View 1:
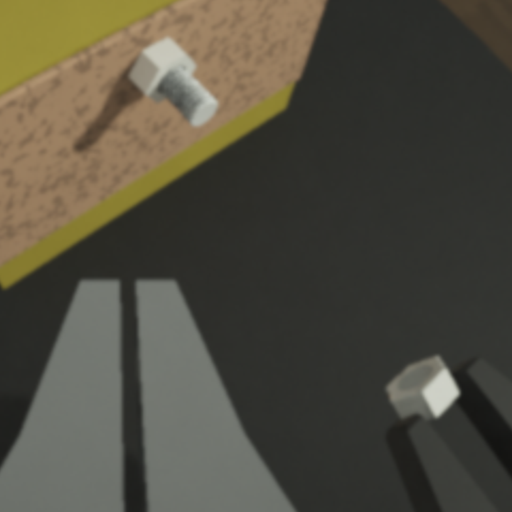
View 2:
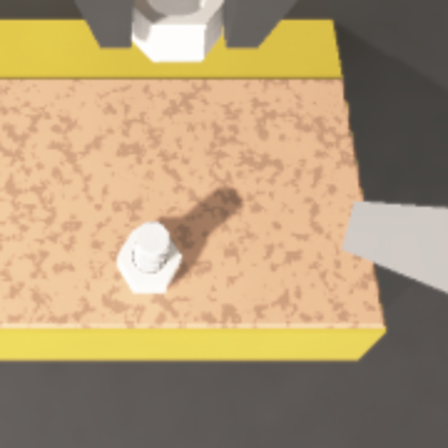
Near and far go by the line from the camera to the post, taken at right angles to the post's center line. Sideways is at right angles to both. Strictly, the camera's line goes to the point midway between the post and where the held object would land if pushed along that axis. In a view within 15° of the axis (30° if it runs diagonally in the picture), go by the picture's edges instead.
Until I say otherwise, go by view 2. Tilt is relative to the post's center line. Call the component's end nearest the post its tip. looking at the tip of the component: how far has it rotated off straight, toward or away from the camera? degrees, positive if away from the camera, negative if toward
-19°

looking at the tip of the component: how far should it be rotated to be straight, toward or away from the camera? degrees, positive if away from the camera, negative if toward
+19°

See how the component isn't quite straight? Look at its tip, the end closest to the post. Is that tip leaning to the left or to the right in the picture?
Right

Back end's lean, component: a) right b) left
b

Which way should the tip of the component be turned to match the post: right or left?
Left

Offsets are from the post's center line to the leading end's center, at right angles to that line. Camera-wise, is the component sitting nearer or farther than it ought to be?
farther

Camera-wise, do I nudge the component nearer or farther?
nearer

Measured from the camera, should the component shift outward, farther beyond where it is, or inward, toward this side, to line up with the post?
Inward
